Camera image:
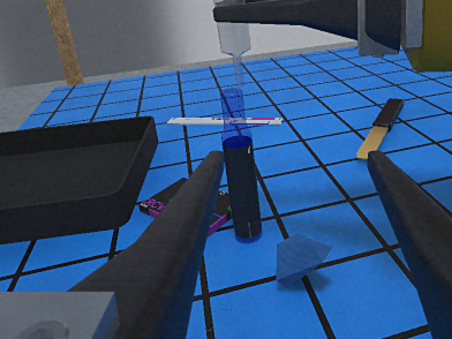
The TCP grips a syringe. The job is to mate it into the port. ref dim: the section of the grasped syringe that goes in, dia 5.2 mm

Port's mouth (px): [231, 90]
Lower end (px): [241, 86]
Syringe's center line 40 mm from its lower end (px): [231, 12]
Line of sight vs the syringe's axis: 73 degrees
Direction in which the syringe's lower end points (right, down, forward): [0.10, 0.93, 0.35]
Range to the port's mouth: 22.2 cm
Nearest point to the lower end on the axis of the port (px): [230, 86]
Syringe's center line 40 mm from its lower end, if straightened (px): [232, 11]
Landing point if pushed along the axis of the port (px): [241, 90]
